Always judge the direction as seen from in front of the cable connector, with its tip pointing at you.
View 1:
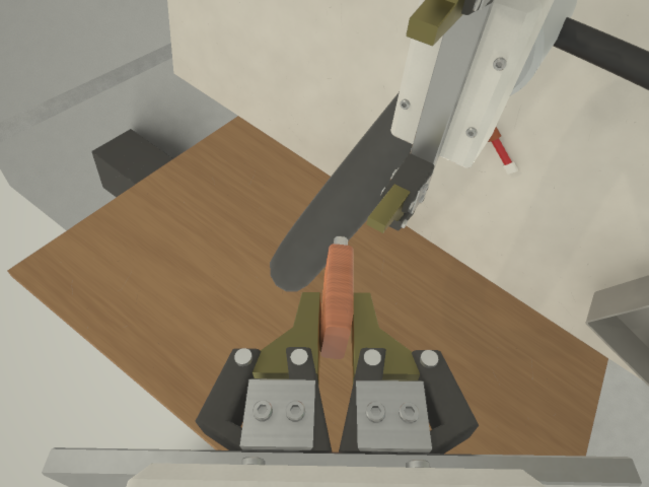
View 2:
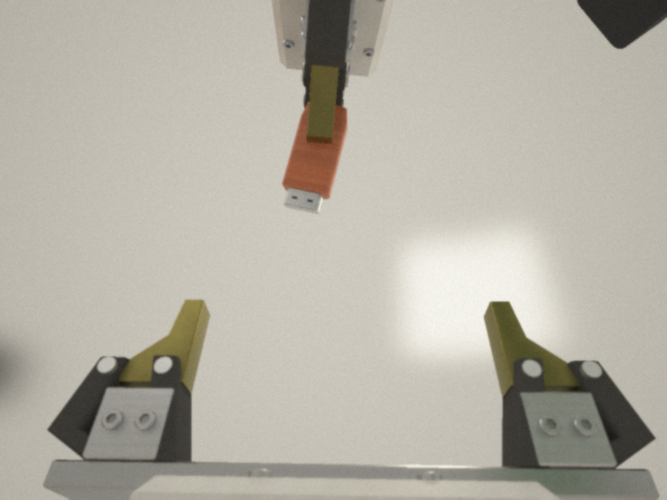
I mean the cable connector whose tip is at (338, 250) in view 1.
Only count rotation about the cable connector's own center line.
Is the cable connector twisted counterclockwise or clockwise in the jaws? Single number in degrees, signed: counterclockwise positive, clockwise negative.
8.1
